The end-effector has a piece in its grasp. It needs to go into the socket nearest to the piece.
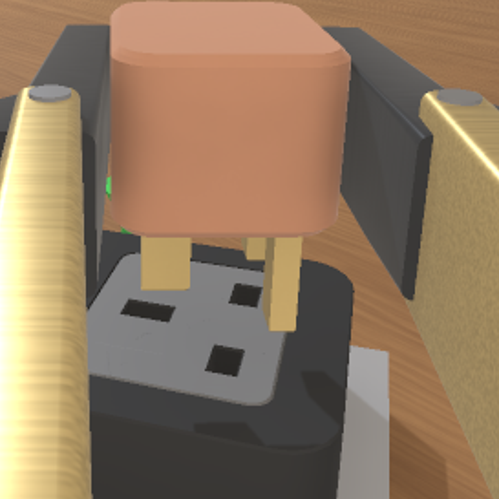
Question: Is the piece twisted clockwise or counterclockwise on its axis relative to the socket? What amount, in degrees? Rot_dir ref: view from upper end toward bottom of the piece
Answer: Counterclockwise, 18 degrees
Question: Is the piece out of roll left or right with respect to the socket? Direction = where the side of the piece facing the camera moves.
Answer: Right
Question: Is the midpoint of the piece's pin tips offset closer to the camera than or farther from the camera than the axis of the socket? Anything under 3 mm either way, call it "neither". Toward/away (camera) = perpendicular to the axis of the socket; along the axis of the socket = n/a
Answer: Closer
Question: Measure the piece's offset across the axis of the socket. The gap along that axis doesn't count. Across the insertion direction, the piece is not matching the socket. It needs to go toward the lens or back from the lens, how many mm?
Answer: Back from the lens, 13.0 mm.
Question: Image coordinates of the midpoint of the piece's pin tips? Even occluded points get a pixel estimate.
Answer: [209, 285]
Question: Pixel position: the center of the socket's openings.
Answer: [186, 316]
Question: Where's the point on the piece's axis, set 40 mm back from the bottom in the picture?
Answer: [218, 54]
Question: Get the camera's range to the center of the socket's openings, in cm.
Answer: 16.0 cm
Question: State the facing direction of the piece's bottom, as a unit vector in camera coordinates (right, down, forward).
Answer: [-0.01, 0.96, 0.29]
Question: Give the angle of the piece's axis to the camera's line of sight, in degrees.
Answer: 59 degrees
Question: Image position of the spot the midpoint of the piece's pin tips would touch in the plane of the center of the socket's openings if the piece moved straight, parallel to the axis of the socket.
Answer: [206, 360]
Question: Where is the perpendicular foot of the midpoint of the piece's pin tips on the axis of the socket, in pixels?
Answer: [188, 247]
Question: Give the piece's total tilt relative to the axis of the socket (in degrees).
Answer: 0 degrees
